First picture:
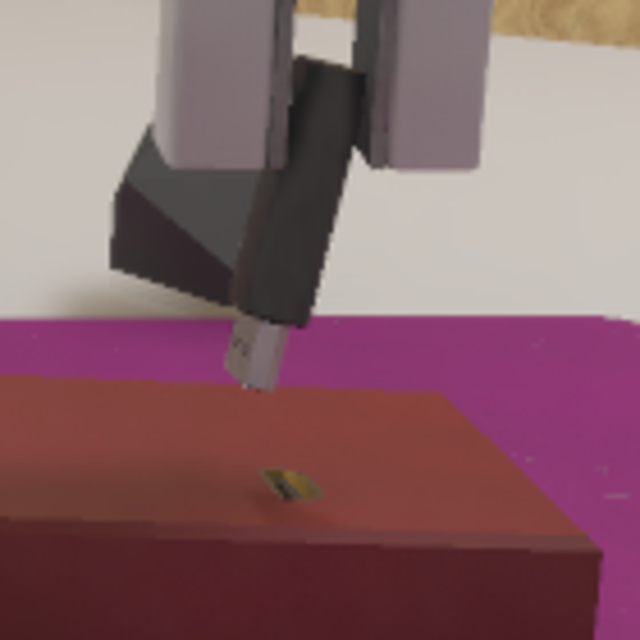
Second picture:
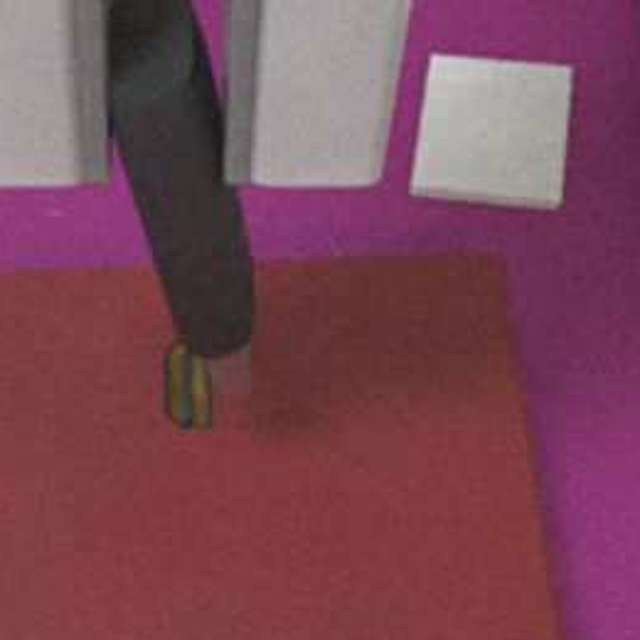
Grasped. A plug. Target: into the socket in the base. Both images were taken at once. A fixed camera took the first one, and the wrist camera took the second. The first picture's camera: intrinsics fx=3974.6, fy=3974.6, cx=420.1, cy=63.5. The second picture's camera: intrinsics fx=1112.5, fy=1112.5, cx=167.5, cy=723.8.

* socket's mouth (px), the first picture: (291, 484)
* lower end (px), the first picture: (249, 381)
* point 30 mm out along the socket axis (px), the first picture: (312, 255)
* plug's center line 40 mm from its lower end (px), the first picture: (326, 82)
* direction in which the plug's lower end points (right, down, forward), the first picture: [-0.25, 0.97, 0.04]
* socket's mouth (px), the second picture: (187, 382)
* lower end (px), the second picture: (229, 349)
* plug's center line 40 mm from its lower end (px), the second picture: (154, 64)
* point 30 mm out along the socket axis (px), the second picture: (179, 198)
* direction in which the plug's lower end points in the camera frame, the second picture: [0.22, 0.34, 0.91]
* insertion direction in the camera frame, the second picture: [0.05, 0.40, 0.92]
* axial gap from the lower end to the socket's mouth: 12 mm
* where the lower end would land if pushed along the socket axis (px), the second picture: (229, 413)
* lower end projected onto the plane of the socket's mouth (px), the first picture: (241, 472)

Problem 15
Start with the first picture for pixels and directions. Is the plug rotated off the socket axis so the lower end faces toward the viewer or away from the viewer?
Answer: toward

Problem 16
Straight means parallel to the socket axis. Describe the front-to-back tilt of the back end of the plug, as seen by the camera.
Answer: Leaning away from the camera

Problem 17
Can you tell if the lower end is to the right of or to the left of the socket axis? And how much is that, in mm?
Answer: left, 7 mm

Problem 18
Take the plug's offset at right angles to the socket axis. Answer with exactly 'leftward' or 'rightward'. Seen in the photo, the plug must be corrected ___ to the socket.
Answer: rightward

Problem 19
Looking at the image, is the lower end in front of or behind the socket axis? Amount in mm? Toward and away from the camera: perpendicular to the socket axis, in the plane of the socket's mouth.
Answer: behind, 4 mm

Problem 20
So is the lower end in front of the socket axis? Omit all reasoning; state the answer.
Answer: no
